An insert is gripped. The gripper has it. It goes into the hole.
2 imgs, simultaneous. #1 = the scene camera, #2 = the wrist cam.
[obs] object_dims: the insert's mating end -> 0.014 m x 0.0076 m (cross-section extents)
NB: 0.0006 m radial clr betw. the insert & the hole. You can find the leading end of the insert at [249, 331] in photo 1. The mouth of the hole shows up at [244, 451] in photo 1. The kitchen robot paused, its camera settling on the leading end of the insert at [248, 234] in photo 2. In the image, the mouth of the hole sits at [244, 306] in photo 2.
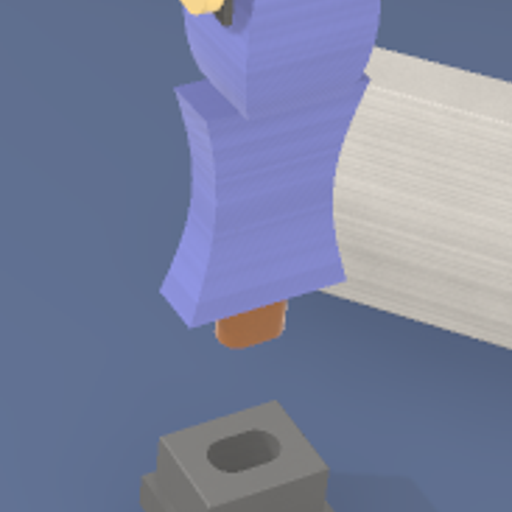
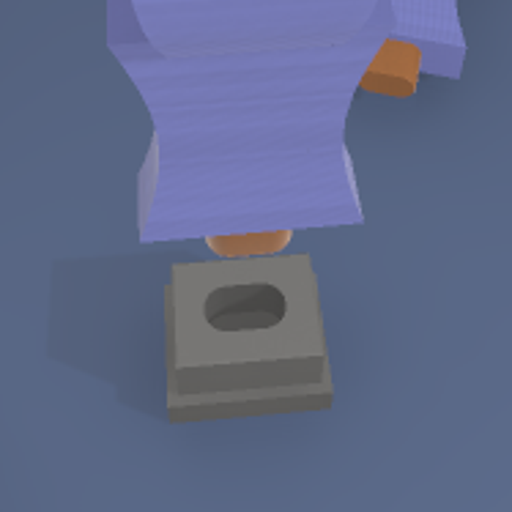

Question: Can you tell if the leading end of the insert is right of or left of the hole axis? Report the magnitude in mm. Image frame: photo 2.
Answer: 1 mm right
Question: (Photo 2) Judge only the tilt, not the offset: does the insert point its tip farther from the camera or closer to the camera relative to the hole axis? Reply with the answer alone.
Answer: Farther
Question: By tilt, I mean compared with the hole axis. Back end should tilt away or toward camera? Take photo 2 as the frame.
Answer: away
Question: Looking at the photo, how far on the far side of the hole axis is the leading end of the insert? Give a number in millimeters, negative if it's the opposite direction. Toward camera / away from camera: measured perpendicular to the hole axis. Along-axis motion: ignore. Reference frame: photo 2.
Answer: -2
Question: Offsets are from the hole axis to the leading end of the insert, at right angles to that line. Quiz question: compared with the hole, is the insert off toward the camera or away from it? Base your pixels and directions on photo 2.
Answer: Toward it
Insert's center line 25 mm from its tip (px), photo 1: [259, 225]
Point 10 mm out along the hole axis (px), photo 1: [248, 413]
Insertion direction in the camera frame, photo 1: [-0.04, 0.86, 0.50]
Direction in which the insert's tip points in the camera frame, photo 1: [-0.03, 0.88, 0.48]
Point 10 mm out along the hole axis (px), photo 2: [244, 279]
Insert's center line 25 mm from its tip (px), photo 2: [248, 147]
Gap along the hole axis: 29 mm
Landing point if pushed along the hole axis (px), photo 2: [248, 318]
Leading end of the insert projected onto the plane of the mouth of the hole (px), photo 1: [235, 443]
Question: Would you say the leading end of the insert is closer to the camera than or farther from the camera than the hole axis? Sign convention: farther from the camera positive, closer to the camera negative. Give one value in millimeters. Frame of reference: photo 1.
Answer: 2
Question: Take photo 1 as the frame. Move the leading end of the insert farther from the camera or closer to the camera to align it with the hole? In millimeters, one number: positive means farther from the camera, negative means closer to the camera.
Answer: -2
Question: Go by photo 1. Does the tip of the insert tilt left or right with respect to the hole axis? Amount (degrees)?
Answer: 1.0° right
